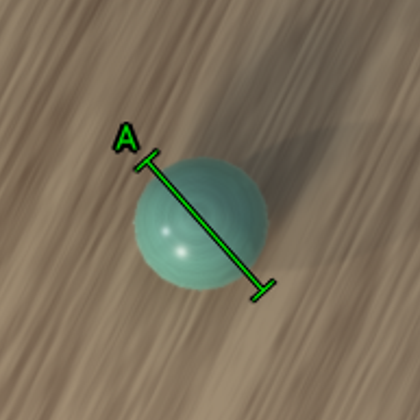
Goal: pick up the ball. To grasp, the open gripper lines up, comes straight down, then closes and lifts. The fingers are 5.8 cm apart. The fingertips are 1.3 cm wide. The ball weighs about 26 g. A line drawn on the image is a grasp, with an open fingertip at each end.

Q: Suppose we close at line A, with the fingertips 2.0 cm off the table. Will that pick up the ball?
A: Yes.
